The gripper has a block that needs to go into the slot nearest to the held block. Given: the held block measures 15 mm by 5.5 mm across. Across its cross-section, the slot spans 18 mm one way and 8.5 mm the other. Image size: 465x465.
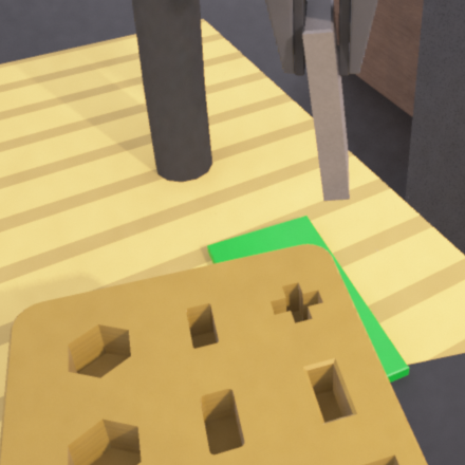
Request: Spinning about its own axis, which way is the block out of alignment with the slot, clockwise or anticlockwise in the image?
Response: It's out clockwise.
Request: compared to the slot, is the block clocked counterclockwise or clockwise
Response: clockwise
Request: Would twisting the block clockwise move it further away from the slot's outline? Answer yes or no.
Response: Yes
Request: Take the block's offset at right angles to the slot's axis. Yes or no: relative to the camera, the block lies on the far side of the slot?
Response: No
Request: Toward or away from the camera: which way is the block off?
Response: Toward the camera
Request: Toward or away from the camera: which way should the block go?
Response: Away from the camera
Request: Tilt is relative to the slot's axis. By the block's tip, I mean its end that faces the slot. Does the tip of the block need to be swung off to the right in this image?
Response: No.
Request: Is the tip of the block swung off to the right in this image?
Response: Yes.
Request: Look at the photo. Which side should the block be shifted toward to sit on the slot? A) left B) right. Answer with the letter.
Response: A
